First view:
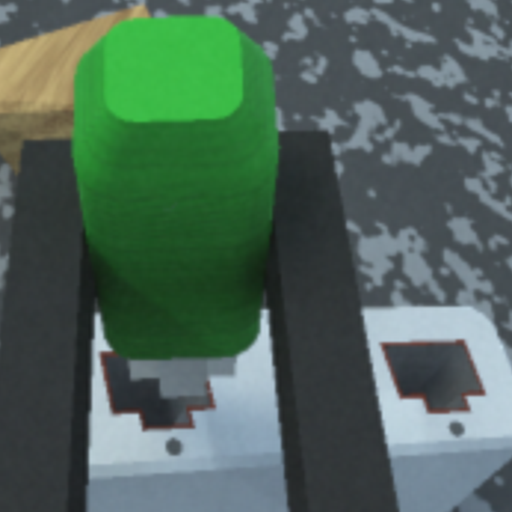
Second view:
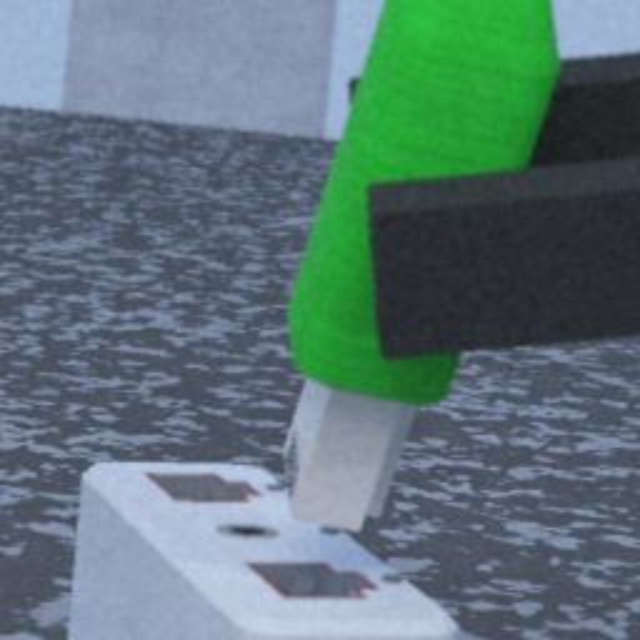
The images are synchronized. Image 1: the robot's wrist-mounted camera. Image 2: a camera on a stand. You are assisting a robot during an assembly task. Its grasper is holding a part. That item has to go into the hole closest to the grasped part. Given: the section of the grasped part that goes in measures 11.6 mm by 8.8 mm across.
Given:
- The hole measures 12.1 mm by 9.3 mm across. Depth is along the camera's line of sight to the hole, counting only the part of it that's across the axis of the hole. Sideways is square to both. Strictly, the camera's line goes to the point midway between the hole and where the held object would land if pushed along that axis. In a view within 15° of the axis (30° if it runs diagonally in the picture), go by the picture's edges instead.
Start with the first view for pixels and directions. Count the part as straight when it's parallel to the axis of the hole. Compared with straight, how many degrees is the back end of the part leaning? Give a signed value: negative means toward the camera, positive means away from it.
-17.8°
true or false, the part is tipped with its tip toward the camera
false
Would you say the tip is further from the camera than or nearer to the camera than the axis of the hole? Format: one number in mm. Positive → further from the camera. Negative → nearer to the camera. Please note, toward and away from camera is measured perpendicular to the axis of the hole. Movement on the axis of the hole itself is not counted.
-0.5
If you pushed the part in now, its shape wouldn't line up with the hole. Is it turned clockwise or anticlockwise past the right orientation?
It's turned clockwise past it.
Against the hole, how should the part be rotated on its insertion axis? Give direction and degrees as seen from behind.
Anticlockwise 10.3°
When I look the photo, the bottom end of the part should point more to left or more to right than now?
left
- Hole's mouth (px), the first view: (157, 380)
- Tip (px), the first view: (182, 350)
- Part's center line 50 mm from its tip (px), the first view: (174, 103)
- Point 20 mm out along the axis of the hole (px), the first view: (215, 288)
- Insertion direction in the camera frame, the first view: [-0.30, 0.61, 0.73]
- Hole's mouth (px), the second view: (305, 580)
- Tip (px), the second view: (320, 492)
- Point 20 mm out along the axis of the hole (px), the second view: (324, 367)
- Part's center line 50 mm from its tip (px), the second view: (477, 12)
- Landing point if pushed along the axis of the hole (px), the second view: (312, 580)
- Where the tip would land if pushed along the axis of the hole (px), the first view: (159, 386)
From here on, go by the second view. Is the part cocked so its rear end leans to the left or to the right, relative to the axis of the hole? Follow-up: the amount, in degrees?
Right, 11.2 degrees
